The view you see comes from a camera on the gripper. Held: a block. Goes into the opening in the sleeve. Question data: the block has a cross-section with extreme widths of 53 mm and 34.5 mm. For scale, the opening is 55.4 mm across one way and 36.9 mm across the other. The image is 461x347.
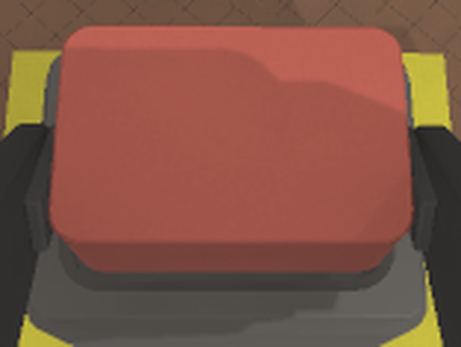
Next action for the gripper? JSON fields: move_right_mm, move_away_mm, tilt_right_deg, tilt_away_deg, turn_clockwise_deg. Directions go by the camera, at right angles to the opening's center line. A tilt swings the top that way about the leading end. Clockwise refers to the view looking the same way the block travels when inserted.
{"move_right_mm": -0.8, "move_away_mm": 0.6, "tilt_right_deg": 0, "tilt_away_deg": 0, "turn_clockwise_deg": 0}
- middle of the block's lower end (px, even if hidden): (232, 174)
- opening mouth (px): (228, 177)
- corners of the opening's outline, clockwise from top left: (82, 82), (374, 84), (386, 279), (67, 279)
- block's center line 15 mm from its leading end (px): (232, 147)
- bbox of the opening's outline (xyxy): [67, 82, 386, 279]
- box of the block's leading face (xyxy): [78, 86, 384, 269]
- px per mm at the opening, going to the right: 5.5
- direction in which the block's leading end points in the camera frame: [-0.02, 0.36, 0.93]
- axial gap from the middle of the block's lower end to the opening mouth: 3.9 mm
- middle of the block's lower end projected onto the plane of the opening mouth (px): (232, 180)
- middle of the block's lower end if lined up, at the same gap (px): (228, 171)
